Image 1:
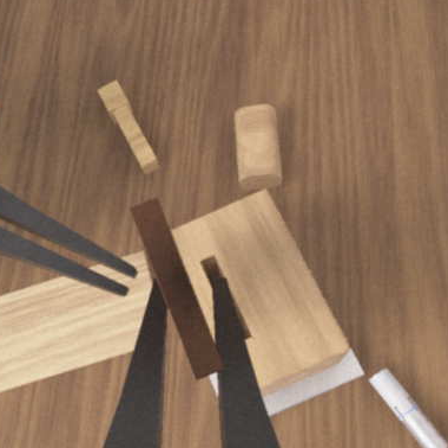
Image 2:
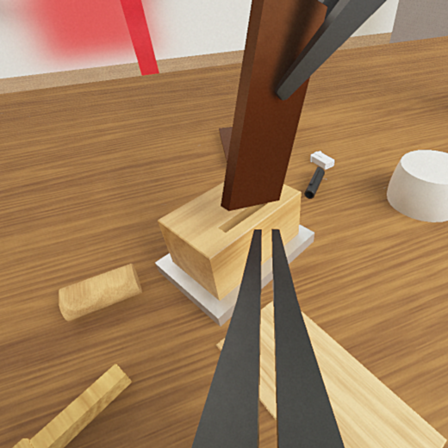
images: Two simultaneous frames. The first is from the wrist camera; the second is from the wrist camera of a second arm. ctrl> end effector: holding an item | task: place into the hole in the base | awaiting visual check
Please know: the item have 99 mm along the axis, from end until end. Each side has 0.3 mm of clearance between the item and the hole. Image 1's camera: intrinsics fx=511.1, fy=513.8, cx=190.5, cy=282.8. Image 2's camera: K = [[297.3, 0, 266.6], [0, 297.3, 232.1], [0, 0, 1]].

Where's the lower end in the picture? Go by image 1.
(183, 283)

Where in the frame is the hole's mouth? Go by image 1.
(225, 297)

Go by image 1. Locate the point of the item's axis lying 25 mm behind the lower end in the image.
(182, 283)

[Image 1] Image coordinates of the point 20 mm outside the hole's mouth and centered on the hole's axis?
(221, 283)

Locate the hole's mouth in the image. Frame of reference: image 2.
(245, 213)

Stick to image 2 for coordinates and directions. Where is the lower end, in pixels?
(252, 203)

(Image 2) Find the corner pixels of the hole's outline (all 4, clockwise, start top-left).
(217, 227), (263, 196), (271, 200), (225, 232)

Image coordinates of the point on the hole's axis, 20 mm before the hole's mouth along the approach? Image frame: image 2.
(243, 187)

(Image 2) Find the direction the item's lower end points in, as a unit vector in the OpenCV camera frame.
[-0.21, 0.87, 0.45]

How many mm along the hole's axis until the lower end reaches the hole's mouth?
19 mm

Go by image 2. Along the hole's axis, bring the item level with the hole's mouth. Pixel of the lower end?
(254, 228)

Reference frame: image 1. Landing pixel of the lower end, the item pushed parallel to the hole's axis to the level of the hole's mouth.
(189, 296)

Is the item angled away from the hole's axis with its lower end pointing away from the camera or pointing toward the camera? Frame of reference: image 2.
toward

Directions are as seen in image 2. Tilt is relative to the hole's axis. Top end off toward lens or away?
away

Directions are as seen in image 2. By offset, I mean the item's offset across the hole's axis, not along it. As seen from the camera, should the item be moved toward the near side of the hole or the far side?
far

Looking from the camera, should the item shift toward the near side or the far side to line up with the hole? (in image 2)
Far side

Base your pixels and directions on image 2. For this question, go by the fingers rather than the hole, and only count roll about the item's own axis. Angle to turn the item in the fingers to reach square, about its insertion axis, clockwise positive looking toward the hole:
+21.1°

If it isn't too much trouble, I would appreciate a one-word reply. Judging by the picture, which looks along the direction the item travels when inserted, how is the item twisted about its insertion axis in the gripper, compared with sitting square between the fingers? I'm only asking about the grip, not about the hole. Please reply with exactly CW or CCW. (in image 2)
CCW

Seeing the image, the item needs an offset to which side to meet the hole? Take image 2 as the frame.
The left

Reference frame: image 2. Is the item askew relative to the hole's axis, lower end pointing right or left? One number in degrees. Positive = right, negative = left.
-15.0

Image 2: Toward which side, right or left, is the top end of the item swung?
right

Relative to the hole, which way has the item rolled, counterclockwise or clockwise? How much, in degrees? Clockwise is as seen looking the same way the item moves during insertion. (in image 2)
2.0° clockwise

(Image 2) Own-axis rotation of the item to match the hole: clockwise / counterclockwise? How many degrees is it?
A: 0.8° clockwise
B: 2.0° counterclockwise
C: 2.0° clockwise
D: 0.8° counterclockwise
B
